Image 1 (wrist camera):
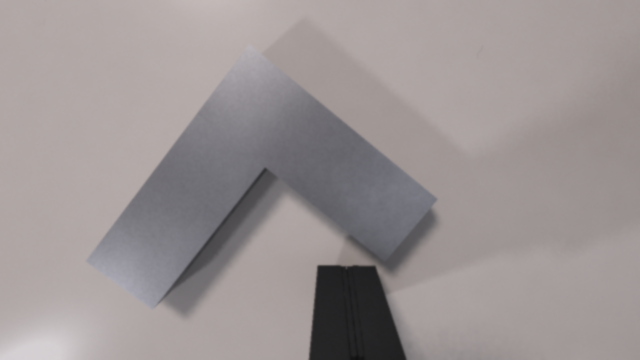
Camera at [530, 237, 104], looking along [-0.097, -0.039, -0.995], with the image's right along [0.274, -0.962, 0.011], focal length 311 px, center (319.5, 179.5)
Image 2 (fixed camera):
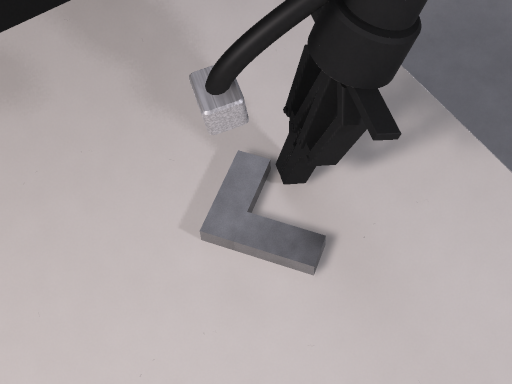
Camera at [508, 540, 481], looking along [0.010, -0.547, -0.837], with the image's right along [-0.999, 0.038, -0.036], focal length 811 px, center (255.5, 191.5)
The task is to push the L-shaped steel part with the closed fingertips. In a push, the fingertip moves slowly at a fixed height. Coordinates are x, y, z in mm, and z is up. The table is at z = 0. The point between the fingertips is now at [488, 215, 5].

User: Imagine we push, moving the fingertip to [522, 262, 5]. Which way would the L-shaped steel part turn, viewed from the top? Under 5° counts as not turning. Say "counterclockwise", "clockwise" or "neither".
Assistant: neither
